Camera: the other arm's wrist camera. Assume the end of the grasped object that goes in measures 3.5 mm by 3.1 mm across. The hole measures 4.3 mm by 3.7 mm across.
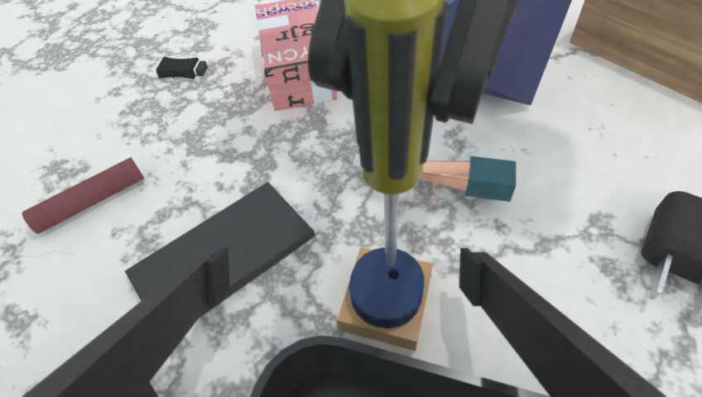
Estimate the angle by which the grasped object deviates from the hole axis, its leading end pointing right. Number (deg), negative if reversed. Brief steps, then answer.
Leading end at [390, 262]
50 mm back along its center line: [391, 183]
If it were straight, that would be at [392, 156]
The difference has a component of 0.2 px left
At about 4.4 px/mm, that's 0.2 / 4.4 = 0.0 mm
Its top leans asin(0.0 / 50) = 0° that way
Answer: 0
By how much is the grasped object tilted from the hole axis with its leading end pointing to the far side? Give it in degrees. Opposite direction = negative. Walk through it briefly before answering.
If it were straight, the grasped object would be seen about 29° from end-on
It's seen about 20° from end-on
Its top leans 29 - 20 = 9° to the near side, so its leading end points to the far side
Answer: 9
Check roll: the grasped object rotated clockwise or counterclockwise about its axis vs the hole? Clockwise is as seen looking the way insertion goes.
clockwise
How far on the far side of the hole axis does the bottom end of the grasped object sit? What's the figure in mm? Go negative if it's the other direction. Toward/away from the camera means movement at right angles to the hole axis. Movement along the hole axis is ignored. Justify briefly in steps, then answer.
Leading end at [390, 262], hole at [393, 274]
Gap along the axis ≈ 9.9 mm
Pushed straight in, it lands at [390, 276]
Its miss has a component of 2.7 px to the near side
Scale that way ≈ 2.67 px/mm
Offset = 2.7 / 2.67 = 1.0 mm
Answer: -1.0
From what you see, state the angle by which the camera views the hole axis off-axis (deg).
28°
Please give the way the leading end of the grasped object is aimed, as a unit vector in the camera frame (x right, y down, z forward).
[0.08, 0.49, 0.87]
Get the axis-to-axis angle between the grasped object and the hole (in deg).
9°
